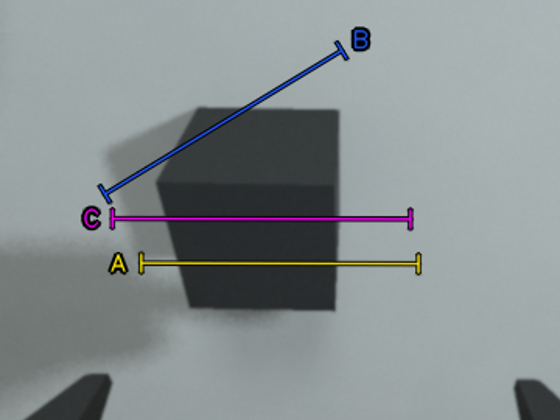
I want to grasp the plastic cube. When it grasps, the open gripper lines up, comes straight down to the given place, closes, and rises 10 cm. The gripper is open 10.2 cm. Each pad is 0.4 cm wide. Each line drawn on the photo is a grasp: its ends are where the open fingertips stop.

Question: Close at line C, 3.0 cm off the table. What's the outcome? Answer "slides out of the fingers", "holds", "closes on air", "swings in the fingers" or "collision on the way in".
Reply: holds
